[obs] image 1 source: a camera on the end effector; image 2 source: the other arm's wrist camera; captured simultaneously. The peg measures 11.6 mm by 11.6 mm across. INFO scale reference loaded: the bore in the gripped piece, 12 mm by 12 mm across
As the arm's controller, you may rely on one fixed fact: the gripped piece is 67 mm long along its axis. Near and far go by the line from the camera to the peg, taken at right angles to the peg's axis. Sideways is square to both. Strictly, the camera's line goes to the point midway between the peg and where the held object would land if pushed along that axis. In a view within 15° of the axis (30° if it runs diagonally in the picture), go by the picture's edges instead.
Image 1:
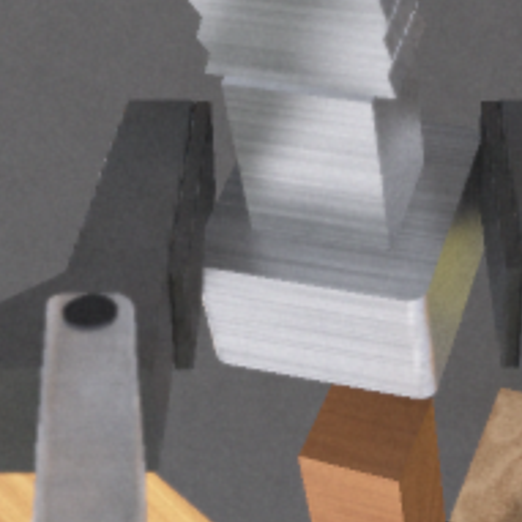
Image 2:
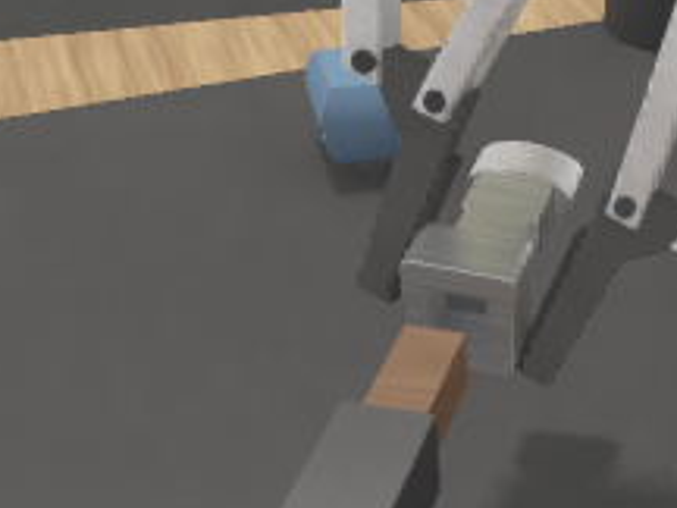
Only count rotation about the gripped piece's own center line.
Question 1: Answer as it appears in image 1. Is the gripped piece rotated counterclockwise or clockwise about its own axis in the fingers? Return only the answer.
Clockwise
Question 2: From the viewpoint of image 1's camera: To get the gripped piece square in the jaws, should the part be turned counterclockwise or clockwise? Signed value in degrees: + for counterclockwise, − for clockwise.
+17.2
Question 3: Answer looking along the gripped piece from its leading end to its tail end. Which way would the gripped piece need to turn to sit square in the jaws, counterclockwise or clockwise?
Clockwise
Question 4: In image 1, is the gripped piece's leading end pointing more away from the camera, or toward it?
Away
